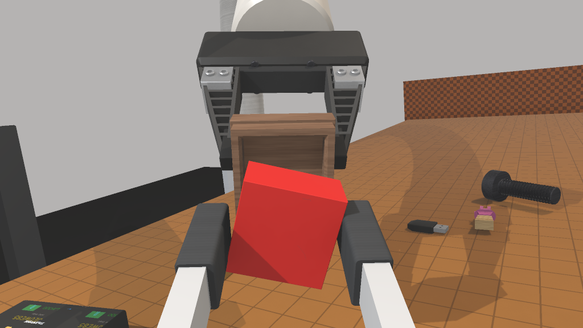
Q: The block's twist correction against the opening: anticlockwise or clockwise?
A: The twist correction is anticlockwise.
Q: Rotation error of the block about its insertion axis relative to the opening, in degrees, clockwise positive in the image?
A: +14
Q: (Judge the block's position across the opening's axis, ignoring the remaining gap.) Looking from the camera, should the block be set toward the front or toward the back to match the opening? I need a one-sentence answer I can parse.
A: It should be set toward the front.
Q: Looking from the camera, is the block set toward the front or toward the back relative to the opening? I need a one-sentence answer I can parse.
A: It is set toward the back.
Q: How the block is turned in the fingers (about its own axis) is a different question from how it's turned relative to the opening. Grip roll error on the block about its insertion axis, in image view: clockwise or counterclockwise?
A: clockwise
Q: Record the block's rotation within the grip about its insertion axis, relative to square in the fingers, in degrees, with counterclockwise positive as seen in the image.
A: -14°
